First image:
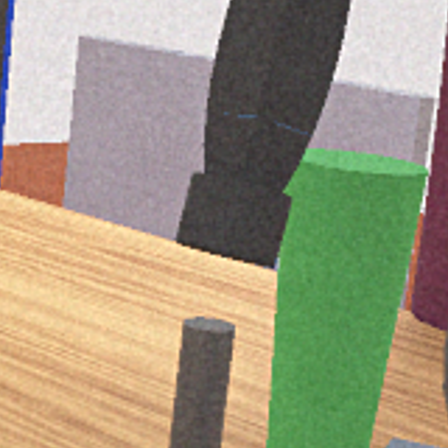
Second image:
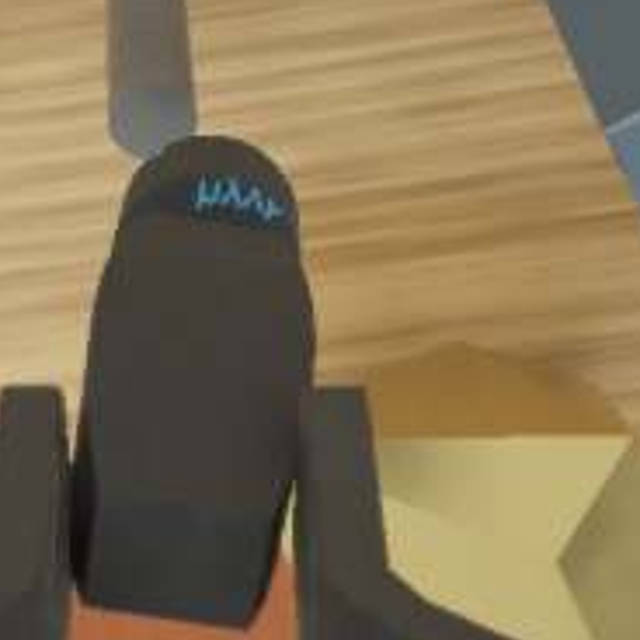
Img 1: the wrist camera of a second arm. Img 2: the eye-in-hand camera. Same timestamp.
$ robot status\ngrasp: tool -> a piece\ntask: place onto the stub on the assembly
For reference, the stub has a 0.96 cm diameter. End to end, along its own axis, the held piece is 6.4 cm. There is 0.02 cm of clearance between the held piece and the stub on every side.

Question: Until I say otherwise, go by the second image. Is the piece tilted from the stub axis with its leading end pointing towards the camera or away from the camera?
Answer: away
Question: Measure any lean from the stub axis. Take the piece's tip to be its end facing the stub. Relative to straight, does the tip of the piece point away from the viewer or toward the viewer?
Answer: away
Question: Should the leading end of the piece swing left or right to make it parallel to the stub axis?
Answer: left
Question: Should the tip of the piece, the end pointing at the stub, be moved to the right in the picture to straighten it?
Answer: No
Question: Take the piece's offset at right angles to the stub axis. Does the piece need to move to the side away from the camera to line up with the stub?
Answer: No
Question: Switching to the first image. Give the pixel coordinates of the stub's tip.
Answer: x=209, y=324
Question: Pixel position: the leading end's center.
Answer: x=224, y=255
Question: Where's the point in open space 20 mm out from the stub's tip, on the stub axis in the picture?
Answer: x=222, y=215
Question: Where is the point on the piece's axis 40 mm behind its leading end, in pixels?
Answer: x=282, y=33
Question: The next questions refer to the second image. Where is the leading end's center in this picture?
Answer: x=209, y=221
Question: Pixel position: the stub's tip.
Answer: x=152, y=121
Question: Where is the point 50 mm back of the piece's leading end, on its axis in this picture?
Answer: x=186, y=458
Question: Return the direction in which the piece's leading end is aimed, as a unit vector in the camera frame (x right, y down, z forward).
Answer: [0.03, -0.49, 0.87]
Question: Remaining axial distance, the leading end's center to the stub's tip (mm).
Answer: 14 mm
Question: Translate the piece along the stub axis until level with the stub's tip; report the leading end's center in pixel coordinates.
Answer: x=202, y=145
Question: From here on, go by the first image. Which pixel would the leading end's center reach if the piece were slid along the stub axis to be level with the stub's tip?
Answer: x=215, y=333
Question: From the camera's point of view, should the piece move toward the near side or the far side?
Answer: Toward the far side.
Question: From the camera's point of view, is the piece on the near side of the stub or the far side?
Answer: The near side.
